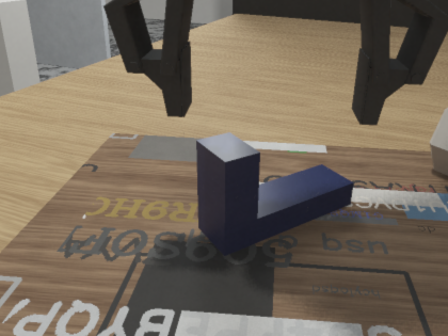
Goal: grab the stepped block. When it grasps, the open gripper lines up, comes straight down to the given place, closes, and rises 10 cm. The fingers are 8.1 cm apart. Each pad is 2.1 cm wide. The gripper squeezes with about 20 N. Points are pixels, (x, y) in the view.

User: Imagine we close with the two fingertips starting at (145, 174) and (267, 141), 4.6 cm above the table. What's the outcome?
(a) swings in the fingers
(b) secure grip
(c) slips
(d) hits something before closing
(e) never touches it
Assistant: b
